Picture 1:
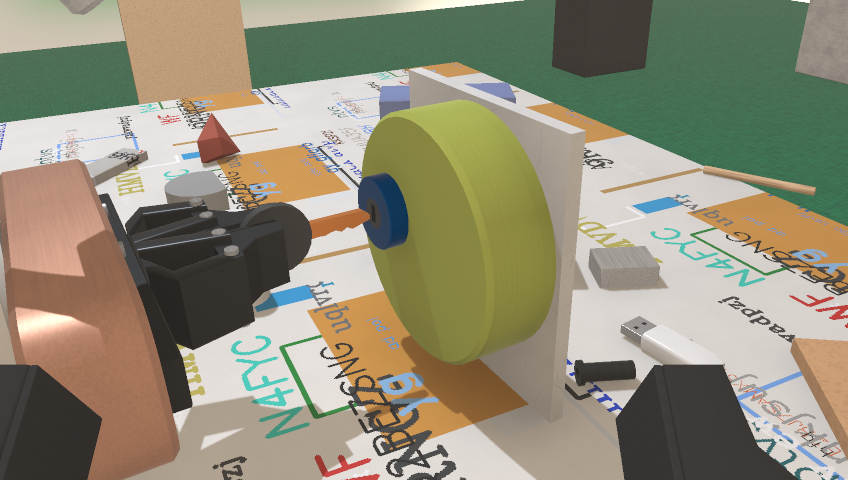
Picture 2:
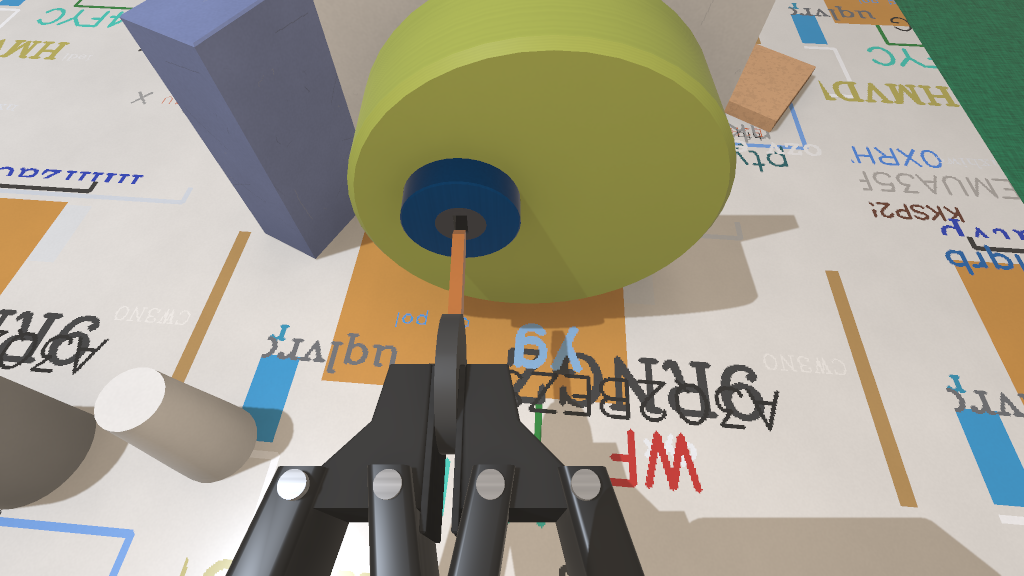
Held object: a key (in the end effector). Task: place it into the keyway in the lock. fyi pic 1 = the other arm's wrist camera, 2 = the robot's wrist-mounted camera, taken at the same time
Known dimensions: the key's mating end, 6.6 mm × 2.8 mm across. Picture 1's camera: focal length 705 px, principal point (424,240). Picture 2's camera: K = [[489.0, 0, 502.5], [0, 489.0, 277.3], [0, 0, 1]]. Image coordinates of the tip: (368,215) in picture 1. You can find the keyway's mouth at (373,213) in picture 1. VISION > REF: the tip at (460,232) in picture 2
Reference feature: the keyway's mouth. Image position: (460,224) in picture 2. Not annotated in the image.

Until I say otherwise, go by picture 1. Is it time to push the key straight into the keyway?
Yes. It's lined up and straight, so slide it straight in.
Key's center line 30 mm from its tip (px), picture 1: (295,234)
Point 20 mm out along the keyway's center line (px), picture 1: (326,225)
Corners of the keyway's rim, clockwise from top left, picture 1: (371,203), (375,206), (376,223), (372,220)
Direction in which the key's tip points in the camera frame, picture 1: [0.86, -0.24, 0.44]
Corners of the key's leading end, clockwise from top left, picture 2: (453,230), (465,230), (466,235), (454,235)
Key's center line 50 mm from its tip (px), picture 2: (449,443)
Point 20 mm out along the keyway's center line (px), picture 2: (456,295)
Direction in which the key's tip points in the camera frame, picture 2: [-0.01, -0.84, 0.54]
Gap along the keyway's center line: 2.3 mm
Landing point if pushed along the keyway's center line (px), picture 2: (460,225)
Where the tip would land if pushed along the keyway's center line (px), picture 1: (373,214)
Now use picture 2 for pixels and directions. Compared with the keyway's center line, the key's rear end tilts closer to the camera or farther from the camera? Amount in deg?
Closer, 0.2°
